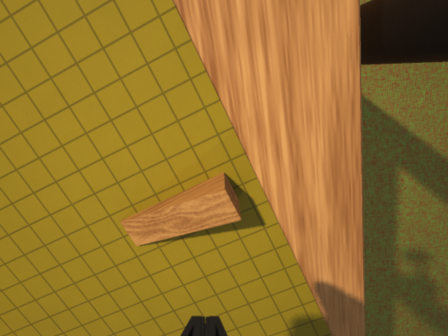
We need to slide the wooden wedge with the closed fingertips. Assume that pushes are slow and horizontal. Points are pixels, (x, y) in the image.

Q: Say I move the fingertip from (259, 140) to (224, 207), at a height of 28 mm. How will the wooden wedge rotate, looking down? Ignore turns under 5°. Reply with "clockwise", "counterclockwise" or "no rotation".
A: clockwise
